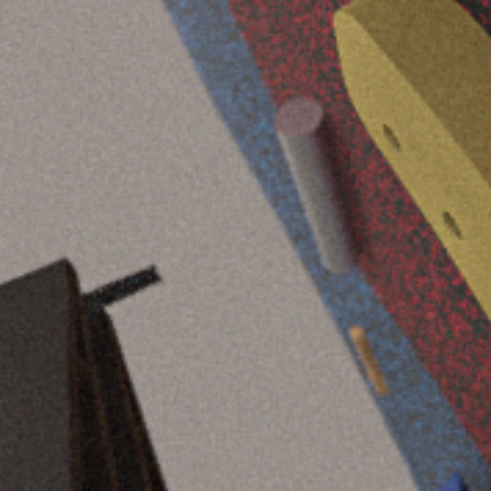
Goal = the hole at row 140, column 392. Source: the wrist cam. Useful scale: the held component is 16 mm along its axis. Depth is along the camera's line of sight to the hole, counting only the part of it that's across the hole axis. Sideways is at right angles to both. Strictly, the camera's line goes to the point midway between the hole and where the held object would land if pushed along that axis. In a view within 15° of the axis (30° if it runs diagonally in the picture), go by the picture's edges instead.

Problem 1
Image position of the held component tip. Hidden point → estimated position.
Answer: (159, 272)

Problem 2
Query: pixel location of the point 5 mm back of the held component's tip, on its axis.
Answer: (120, 289)

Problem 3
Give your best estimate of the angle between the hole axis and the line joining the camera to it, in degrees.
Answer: 75°

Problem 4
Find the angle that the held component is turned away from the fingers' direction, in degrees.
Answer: 85°

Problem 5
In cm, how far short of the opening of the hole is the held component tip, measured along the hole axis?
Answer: 3.3 cm

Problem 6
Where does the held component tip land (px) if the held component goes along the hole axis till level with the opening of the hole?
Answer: (408, 138)

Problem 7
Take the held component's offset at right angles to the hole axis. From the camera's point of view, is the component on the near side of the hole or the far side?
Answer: The near side.

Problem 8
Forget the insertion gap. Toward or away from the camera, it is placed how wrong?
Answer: Too much toward the camera

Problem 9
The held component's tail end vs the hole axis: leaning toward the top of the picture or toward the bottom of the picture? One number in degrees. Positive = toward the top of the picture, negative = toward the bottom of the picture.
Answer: 0

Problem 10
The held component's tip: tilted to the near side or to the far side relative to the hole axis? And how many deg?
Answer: Can't tell exactly from this view: somewhere between 1° to the near side and 28° to the far side. A closer look or another angle would help.

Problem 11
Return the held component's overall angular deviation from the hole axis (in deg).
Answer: 7°
